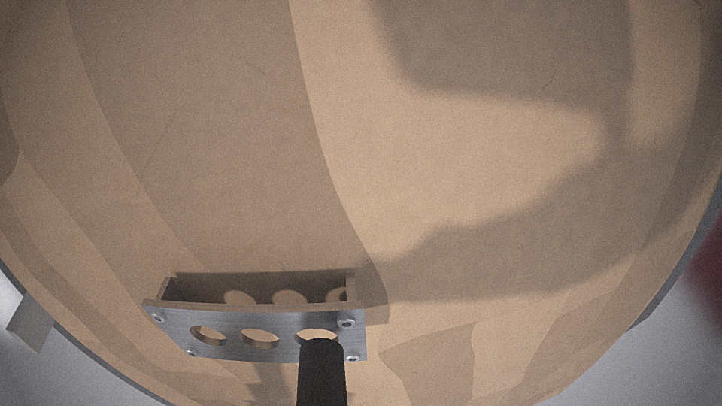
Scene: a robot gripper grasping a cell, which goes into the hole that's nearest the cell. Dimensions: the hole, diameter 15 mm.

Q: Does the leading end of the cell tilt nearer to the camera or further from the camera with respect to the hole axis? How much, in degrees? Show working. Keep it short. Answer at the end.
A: Leading end at [321, 350]
10 mm back along its center line: [321, 375]
If it were straight, that would be at [321, 377]
The difference has a component of 2.1 px nearer to the camera
At about 1.07 px/mm, that's 2.1 / 1.07 = 2.0 mm
Its rear end leans asin(2.0 / 10) = 12° that way, so its leading end points further from the camera
Answer: 12° further
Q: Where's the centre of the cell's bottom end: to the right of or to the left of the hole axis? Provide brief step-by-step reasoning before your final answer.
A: Leading end at [321, 350], hole at [316, 339]
Gap along the axis ≈ 4.1 mm
Pushed straight in, it lands at [321, 339]
Its miss has a component of 5.1 px to the right
Scale that way ≈ 2.99 px/mm
Offset = 5.1 / 2.99 = 1.7 mm
Answer: right
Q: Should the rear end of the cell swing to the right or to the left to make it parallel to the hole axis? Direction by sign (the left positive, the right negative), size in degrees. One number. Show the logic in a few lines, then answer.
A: Leading end at [321, 350]
10 mm back along its center line: [321, 375]
If it were straight, that would be at [321, 377]
The difference has a component of 0.2 px to the right
At about 3.28 px/mm, that's 0.2 / 3.28 = 0.1 mm
Its rear end leans asin(0.1 / 10) = 1° that way, so its leading end points to the left
Answer: 1
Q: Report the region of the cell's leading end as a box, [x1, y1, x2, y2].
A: [299, 336, 343, 361]
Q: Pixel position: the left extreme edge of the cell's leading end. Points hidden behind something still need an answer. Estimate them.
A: [299, 349]
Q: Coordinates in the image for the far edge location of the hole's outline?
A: [316, 348]
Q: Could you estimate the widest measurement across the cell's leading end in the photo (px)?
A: 44
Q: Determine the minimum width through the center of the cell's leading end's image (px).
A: 25
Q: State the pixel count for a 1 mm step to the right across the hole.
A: 3.0
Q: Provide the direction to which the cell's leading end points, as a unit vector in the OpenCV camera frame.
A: [-0.10, -0.40, 0.91]
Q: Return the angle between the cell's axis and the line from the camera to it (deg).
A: 53
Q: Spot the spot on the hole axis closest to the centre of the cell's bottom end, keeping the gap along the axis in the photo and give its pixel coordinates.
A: [316, 350]
